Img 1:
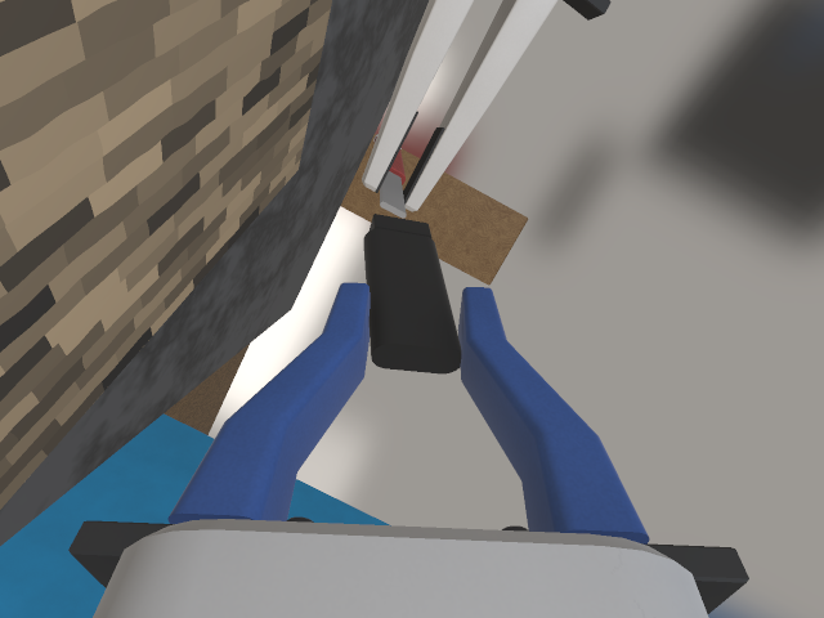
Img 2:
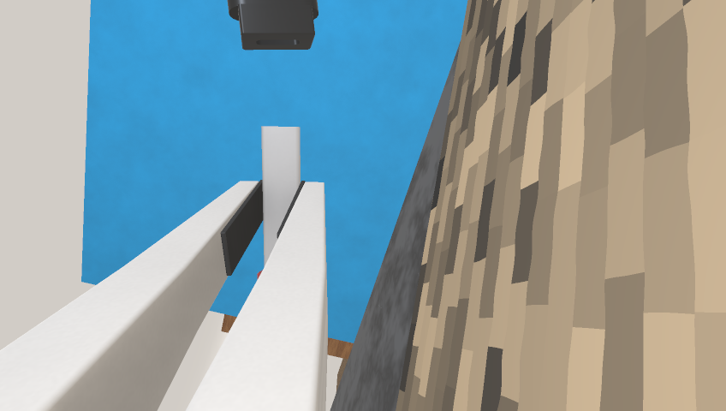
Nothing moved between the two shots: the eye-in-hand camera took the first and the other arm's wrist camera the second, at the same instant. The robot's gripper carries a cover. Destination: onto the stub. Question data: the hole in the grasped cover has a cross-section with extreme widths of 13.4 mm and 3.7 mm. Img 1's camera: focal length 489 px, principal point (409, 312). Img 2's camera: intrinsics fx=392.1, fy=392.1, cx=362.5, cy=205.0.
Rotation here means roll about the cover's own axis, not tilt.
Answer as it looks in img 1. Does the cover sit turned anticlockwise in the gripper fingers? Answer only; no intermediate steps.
no
